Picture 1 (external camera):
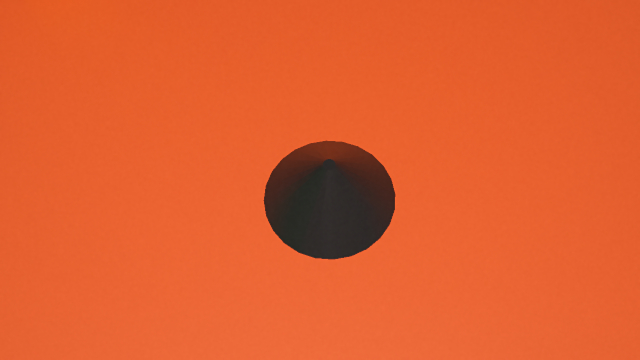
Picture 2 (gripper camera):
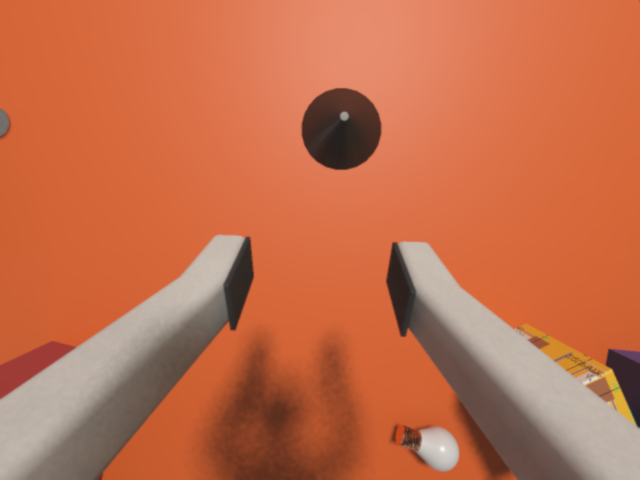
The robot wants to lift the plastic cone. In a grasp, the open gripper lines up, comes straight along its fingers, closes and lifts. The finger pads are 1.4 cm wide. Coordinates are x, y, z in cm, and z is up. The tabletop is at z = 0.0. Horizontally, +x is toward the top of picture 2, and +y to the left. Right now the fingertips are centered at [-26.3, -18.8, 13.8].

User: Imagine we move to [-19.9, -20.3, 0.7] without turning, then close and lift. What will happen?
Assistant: A finger hits the plastic cone on the way in.

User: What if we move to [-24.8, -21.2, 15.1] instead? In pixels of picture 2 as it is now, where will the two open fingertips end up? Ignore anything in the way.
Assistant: [340, 203] and [503, 209]

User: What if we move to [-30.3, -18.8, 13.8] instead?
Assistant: [254, 387] and [386, 392]

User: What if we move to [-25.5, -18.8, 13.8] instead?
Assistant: [252, 231] and [389, 236]

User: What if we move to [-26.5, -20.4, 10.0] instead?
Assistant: [312, 250] and [408, 253]

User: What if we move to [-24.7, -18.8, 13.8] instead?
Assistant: [252, 200] and [391, 205]

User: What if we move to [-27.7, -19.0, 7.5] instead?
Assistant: [286, 268] and [366, 271]

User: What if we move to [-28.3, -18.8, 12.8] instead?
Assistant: [260, 311] and [381, 316]

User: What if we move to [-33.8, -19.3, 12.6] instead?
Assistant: [280, 464] and [394, 468]
